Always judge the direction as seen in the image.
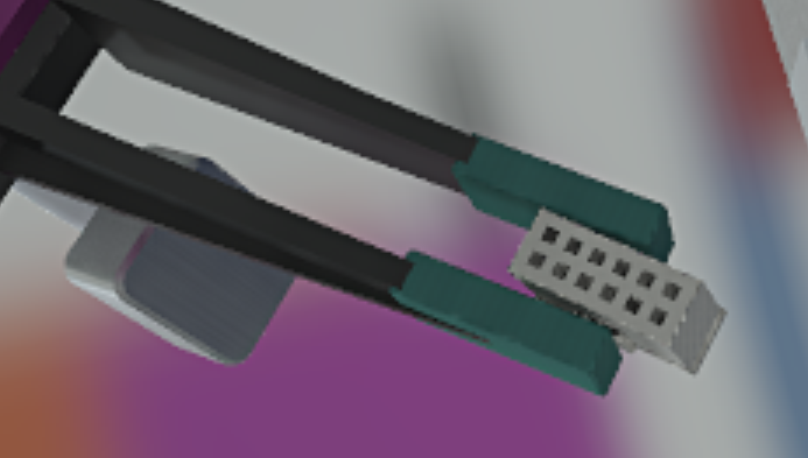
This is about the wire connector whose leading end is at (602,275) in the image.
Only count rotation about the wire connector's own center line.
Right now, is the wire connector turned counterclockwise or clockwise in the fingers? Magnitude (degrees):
5 degrees clockwise
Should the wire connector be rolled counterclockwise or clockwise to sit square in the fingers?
Counterclockwise
